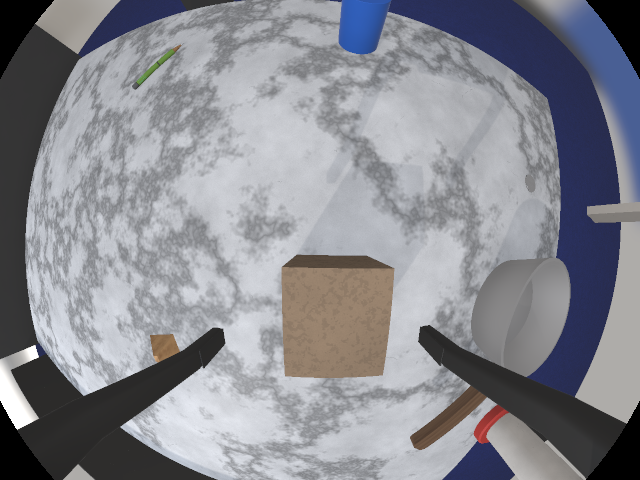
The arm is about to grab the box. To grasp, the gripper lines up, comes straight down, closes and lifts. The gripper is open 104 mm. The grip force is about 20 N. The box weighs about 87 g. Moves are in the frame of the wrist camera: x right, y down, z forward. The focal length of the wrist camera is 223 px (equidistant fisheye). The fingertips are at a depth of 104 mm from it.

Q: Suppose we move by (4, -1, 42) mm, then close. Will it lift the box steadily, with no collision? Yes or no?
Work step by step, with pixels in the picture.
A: Open fingertips: (253, 311) and (400, 309)
Their height above the table: 52 mm
Way in: clear.
The fingers overlap it by 25 mm from their tips.
Width at the pads: 62 mm
Once gripped, the pads press on it head-on.
Weight: about 87 g
Center of mass: (333, 308), 1 mm horizontally from the middle of where it's gripped
The pads can hold that.
Answer: Yes
